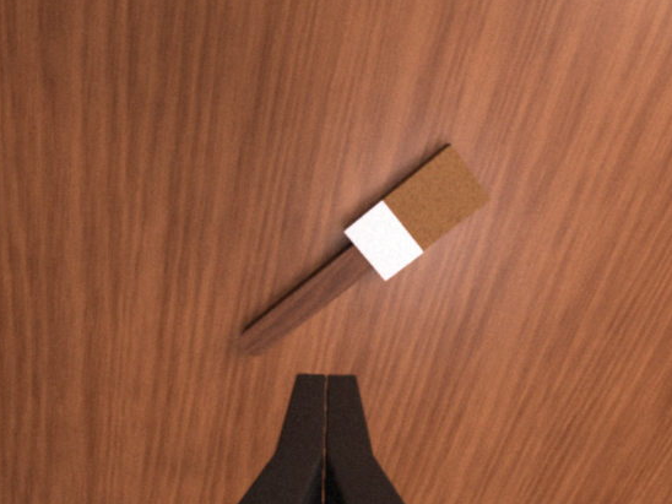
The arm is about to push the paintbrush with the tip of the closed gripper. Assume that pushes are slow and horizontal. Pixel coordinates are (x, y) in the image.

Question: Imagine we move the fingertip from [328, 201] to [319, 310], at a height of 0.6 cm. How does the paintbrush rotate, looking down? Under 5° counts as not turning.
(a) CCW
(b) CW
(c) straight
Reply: a
